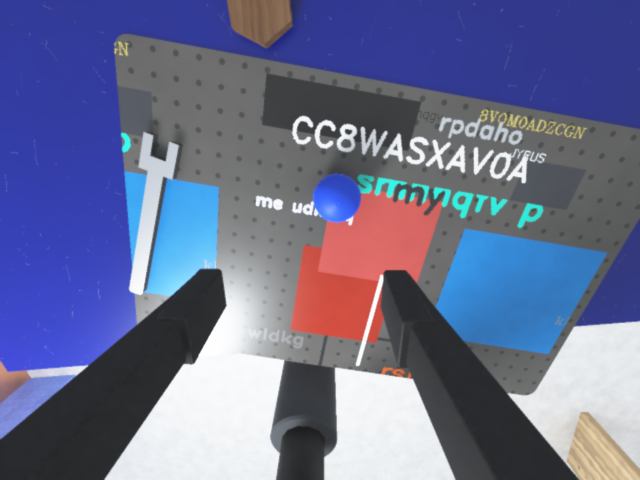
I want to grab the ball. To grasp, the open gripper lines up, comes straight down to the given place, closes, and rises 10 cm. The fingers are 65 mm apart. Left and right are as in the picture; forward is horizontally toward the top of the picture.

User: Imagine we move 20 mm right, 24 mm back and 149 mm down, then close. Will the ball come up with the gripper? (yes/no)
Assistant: no
